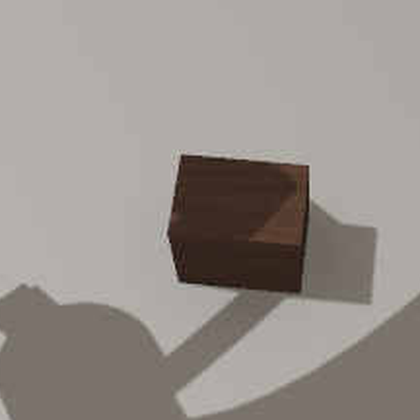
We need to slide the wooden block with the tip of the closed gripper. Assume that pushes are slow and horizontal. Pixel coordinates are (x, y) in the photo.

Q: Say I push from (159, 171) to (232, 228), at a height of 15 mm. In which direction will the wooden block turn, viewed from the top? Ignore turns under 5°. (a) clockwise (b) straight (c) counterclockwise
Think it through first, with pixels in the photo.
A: In the photo, it goes mostly right.
The center of mass is at (242, 225). Projected to the push's height, it's at (243, 237).
The push's line passes through the center of mass.
Pushing right, through the center of mass, slides it with almost no turn.
Answer: b
